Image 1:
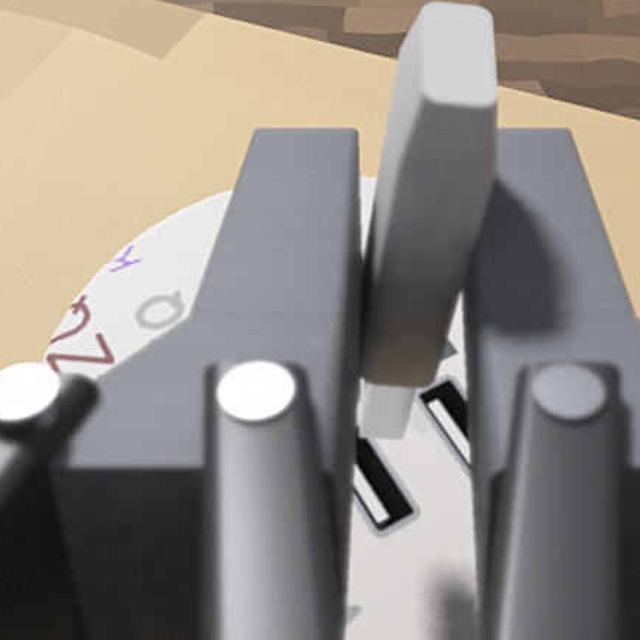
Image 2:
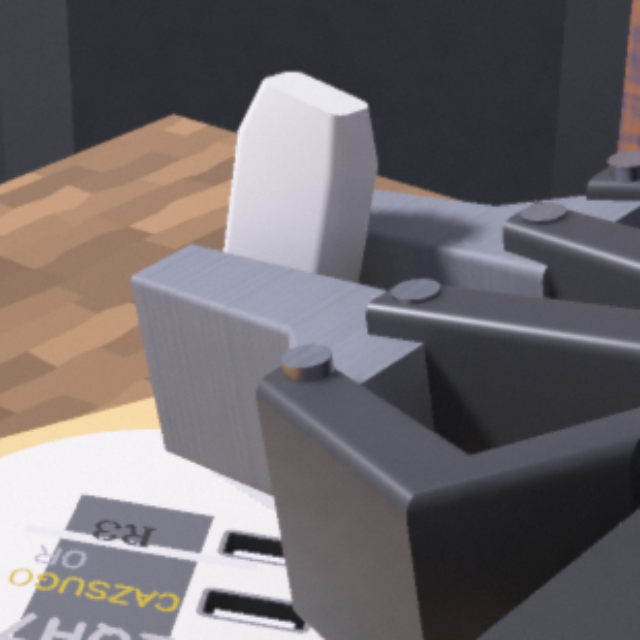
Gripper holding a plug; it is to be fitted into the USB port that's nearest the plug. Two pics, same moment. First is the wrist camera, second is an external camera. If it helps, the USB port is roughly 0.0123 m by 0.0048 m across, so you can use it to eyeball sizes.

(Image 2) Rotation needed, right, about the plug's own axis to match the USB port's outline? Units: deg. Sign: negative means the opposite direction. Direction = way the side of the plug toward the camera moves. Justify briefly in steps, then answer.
Across its tip, its midline runs from (221, 465) to (297, 512)
Matched to the USB port, that would run from (207, 478) to (310, 499)
So it's rolled about 33° left
Final answer: 33
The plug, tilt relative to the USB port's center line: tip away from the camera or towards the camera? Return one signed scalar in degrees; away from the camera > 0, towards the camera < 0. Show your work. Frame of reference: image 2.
If it were straight, the plug would be seen about 58° from end-on
It's seen about 56° from end-on
Its rear end leans 58 - 56 = 2° towards the camera, so its tip points away from the camera
Final answer: 2
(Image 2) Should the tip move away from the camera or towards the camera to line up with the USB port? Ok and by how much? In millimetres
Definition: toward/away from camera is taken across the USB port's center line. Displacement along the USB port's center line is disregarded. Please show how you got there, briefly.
Image 2: tip at (258, 489), USB port at (255, 610)
Image 1: tip at (382, 386), USB port at (368, 477)
Let g be the gap along the axis, d the offset away from image 2's camera, and s the offset to the right in image 2
s ≈ -1.0 mm
In image 2 it looks 13.8 mm out along the axis: 0.81 g + 0.59 d = 13.8
In image 1 it looks -0.5 mm across the axis (right is positive): 0.66 d + 0.76 s = -0.5
Solving: g = 16.8 mm, d = 0.4 mm
Final answer: towards, 0.4 mm
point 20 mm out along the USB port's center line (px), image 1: (388, 378)
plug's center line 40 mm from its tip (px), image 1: (441, 128)
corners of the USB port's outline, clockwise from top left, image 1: (322, 442), (358, 424), (415, 512), (378, 533)
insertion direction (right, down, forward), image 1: [-0.13, 0.73, 0.67]
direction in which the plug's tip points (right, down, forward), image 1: [-0.13, 0.70, 0.70]
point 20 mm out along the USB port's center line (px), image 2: (270, 467)
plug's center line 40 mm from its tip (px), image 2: (304, 169)
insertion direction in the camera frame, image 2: [-0.09, 0.85, 0.51]
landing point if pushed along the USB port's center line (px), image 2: (247, 606)
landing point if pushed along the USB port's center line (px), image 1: (366, 467)
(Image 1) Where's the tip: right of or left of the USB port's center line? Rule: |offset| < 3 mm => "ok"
ok
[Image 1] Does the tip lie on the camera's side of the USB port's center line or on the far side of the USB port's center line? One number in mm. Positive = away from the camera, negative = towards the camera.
1.1
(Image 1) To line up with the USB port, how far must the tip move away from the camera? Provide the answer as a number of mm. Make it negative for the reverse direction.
-1.1
